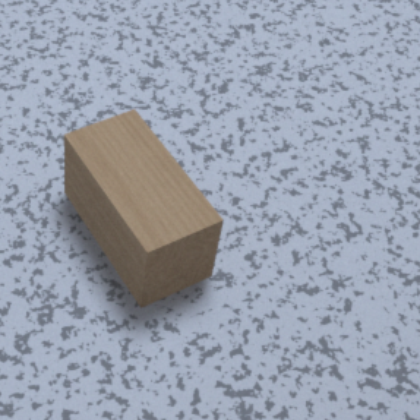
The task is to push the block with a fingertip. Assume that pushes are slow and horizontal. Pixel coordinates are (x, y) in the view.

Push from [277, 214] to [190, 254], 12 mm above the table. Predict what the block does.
It slides, and turns clockwise by about 25° (seen from above).
